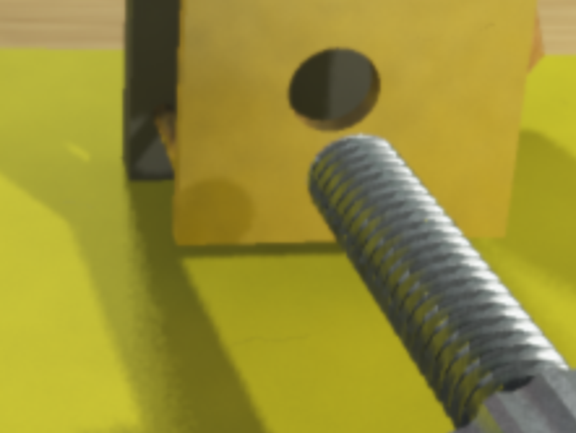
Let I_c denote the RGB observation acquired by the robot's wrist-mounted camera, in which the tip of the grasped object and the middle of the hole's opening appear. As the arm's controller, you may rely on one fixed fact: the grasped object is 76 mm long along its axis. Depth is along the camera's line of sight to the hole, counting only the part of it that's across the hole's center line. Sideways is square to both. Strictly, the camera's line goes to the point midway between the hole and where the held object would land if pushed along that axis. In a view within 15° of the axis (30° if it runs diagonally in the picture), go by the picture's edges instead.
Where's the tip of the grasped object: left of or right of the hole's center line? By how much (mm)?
Left, 6 mm
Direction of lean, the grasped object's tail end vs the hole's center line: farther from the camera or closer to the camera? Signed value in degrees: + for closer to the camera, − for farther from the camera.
-5
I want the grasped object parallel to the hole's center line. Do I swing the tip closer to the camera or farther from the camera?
Farther
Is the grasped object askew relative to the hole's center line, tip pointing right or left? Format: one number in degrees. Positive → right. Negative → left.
-1
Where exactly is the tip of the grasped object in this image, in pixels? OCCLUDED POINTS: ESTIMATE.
(352,173)
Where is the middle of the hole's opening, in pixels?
(334,90)
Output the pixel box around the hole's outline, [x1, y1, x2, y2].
[288, 47, 380, 131]
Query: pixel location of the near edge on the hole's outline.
(310,56)
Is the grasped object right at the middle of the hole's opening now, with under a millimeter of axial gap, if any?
No
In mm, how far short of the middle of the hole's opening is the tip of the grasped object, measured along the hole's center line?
26 mm
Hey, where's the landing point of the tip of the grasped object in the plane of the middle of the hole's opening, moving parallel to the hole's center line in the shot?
(304,103)
